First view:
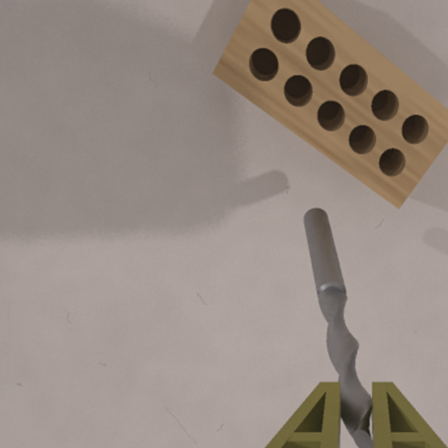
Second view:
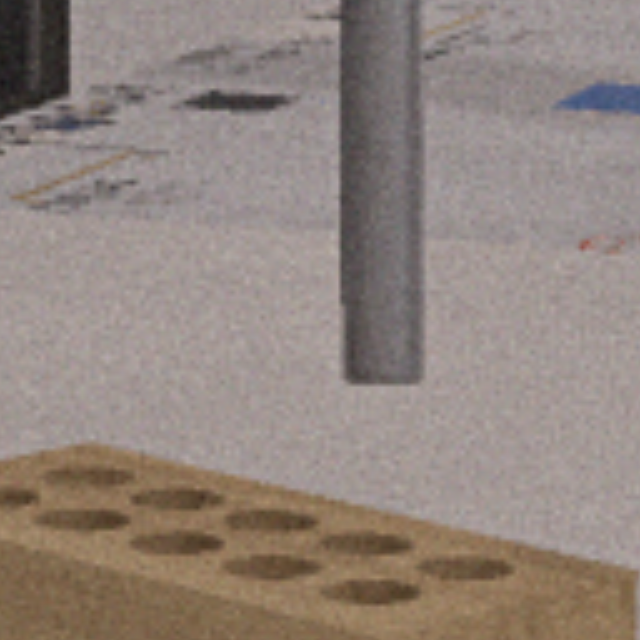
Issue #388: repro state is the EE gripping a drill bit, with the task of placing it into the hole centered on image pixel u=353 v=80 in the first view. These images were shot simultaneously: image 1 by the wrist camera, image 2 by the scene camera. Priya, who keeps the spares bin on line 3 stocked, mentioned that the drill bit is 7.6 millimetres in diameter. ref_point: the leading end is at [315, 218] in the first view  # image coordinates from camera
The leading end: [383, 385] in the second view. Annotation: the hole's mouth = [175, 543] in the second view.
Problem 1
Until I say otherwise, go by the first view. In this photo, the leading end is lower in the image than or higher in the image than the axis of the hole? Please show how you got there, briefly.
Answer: Leading end at [315, 218], hole at [353, 80]
Gap along the axis ≈ 6.5 mm
Pushed straight in, it lands at [314, 212]
Its miss has a component of 131.2 px toward the bottom of the picture
Scale that way ≈ 3.56 px/mm
Offset = 131.2 / 3.56 = 36.9 mm
So: lower
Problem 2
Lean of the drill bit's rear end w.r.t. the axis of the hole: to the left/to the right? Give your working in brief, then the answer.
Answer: Leading end at [315, 218]
50 mm back along its center line: [336, 316]
If it were straight, that would be at [325, 276]
The difference has a component of 10.4 px to the right
At about 4.13 px/mm, that's 10.4 / 4.13 = 2.5 mm
Its rear end leans asin(2.5 / 50) = 3° that way, so its leading end points to the left
So: right
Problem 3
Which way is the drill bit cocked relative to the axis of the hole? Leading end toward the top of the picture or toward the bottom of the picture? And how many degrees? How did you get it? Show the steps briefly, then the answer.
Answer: Leading end at [315, 218]
50 mm back along its center line: [336, 316]
If it were straight, that would be at [325, 276]
The difference has a component of 42.3 px toward the bottom of the picture
At about 3.87 px/mm, that's 42.3 / 3.87 = 10.9 mm
Its rear end leans asin(10.9 / 50) = 13° that way, so its leading end points toward the top of the picture
So: 13 deg up
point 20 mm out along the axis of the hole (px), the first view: [361, 86]
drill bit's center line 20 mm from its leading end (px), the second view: [382, 167]
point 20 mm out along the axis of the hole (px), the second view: [177, 310]
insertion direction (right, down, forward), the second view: [-0.04, 0.97, 0.22]
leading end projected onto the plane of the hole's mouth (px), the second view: [382, 454]
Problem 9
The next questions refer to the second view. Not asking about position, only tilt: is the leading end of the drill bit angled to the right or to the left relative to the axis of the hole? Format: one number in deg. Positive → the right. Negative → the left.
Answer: 1
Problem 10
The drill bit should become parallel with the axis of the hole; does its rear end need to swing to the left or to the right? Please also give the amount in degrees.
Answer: 1 deg right
